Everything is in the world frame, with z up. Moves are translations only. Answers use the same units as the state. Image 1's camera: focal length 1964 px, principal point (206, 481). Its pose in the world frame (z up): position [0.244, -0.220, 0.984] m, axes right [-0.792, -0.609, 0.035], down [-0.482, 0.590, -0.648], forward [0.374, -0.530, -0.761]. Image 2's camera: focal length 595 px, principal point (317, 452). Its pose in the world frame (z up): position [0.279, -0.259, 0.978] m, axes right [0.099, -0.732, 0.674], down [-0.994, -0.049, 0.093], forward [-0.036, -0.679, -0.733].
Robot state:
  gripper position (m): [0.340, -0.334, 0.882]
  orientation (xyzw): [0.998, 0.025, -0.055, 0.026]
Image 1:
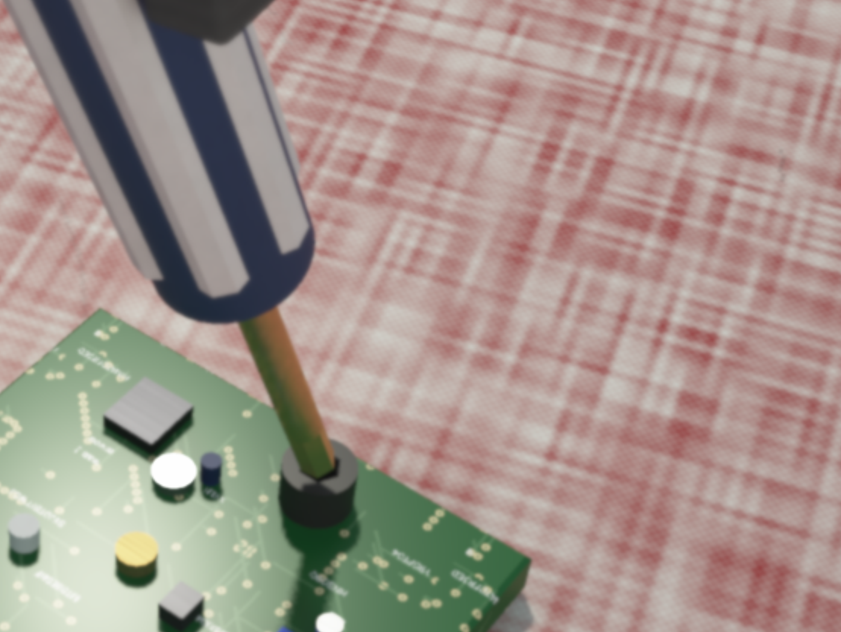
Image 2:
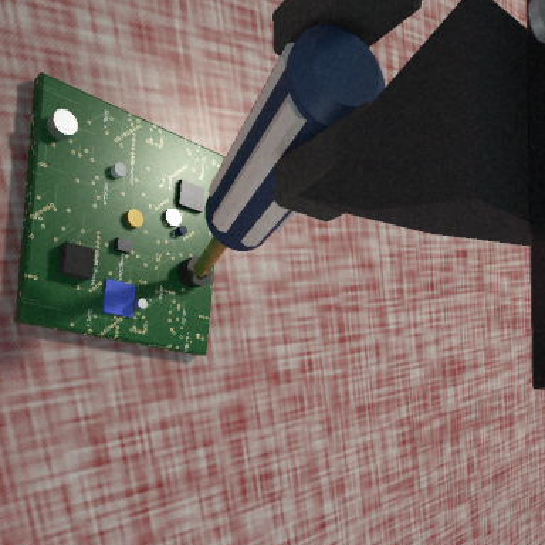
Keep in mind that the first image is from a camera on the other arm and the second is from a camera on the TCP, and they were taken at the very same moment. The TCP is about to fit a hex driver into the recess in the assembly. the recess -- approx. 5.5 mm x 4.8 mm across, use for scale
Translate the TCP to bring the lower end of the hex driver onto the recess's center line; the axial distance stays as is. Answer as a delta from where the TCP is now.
[0.001, -0.002, 0.000]
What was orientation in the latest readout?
[0.998, 0.025, -0.055, 0.026]
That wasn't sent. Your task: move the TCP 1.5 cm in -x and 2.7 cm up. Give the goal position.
[0.325, -0.334, 0.909]
